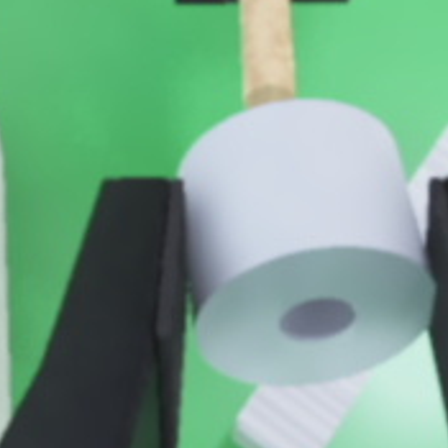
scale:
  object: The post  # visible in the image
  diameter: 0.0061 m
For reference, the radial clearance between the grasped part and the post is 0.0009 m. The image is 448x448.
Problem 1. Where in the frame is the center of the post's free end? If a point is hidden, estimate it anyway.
(269, 102)

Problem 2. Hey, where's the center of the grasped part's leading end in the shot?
(287, 173)

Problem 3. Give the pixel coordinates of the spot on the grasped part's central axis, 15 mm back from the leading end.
(310, 289)

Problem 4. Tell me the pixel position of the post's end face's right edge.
(295, 100)

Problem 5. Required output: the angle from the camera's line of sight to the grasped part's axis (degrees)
52°

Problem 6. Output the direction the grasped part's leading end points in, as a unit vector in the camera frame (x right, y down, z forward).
[-0.14, -0.65, 0.75]

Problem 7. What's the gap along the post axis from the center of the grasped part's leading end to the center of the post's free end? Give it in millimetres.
11 mm

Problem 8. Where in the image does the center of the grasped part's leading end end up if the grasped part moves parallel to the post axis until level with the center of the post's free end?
(282, 101)

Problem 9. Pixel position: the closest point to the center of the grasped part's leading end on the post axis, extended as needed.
(273, 173)

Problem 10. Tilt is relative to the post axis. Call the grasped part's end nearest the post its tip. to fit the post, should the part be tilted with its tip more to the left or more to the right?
right

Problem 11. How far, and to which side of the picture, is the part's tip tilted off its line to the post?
6° to the left

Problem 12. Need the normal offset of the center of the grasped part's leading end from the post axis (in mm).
2 mm

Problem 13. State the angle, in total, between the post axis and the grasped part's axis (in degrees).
6°
